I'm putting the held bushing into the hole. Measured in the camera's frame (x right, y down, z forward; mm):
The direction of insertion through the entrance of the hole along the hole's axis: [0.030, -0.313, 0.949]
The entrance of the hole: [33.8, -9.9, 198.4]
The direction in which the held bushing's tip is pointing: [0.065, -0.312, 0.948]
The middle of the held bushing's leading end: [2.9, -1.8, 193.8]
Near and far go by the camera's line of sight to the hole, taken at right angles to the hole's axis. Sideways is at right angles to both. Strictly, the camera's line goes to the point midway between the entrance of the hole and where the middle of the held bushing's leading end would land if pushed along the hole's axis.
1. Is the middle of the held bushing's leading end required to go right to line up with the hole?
Yes
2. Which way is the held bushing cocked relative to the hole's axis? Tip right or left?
Right
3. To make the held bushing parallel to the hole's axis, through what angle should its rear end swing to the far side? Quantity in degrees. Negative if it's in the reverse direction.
0
